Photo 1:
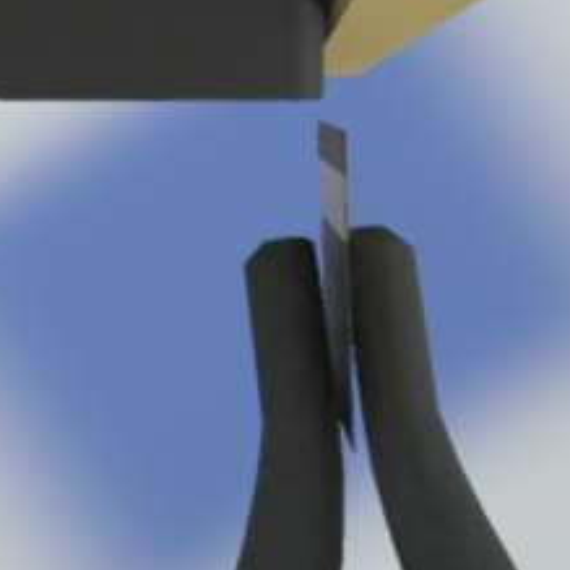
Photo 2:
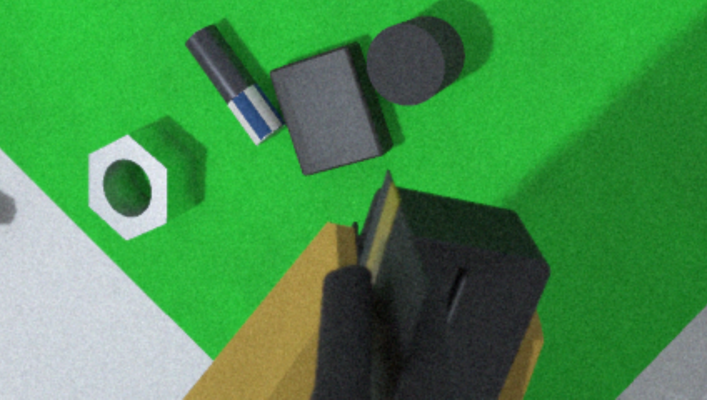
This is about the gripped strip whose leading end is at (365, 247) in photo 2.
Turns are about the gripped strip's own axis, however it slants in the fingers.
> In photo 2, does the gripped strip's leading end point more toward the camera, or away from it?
away
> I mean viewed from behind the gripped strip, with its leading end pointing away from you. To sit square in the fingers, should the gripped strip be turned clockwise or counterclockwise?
counterclockwise
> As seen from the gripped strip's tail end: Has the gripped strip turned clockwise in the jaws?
yes
